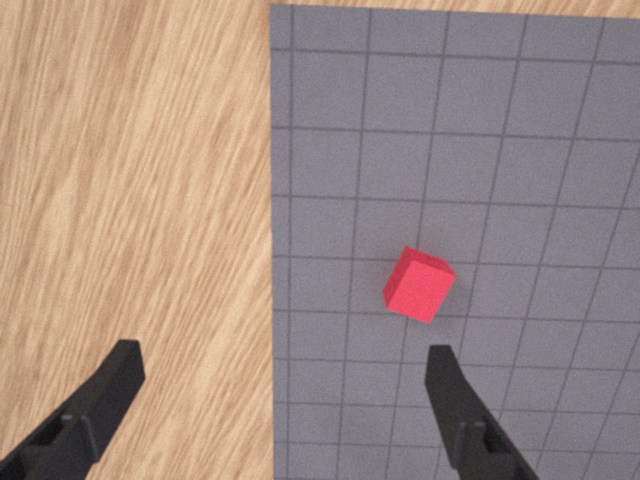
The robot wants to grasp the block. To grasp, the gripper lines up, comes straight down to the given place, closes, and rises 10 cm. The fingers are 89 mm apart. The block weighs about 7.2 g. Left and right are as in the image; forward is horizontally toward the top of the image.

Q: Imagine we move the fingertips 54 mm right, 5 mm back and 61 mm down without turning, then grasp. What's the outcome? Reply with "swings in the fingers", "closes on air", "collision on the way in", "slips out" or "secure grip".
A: secure grip

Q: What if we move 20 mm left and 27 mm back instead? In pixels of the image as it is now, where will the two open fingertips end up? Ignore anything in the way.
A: (98, 424) and (359, 429)

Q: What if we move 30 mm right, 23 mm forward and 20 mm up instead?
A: (217, 337) and (572, 343)
